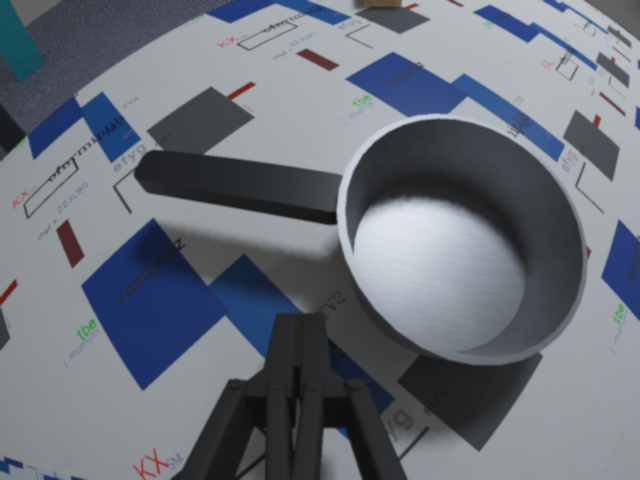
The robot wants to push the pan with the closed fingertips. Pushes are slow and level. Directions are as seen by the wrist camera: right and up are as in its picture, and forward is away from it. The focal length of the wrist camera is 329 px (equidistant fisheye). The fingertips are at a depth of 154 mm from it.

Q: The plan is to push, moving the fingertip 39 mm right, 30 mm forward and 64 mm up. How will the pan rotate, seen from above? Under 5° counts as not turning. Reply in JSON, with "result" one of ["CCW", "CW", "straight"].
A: {"result": "CW"}

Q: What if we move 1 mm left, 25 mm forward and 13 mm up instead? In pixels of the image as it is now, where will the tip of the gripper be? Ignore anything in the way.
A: [301, 296]

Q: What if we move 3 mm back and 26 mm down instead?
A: [301, 381]
